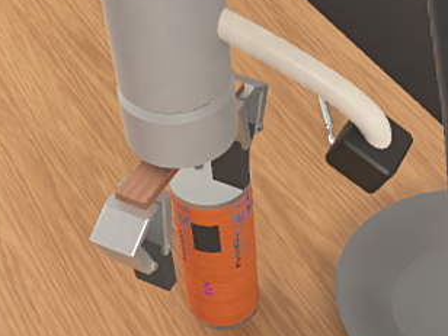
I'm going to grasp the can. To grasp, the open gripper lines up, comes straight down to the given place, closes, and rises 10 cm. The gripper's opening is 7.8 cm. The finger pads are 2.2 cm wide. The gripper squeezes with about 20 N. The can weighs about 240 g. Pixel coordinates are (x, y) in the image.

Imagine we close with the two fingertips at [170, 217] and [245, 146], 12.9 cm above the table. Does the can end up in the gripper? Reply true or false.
true
